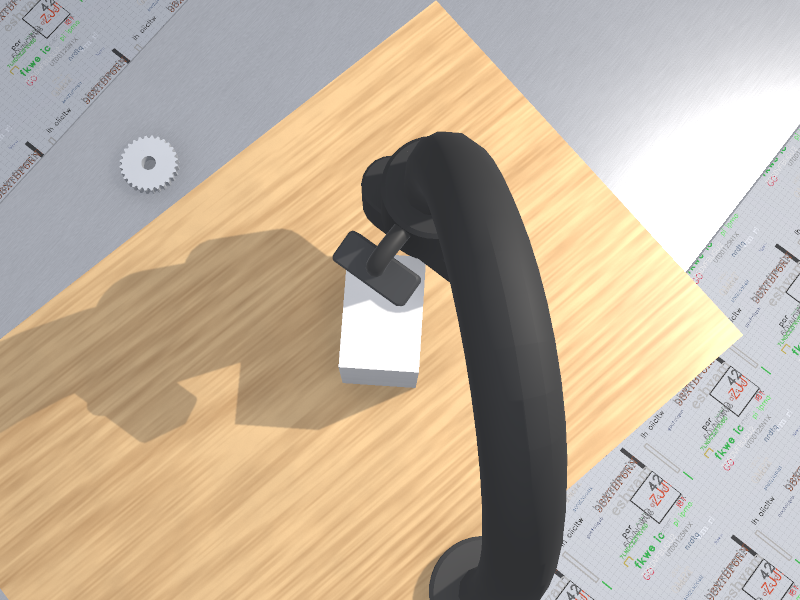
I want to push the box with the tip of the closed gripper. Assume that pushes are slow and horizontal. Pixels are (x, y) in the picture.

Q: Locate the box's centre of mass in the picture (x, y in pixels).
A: (382, 322)
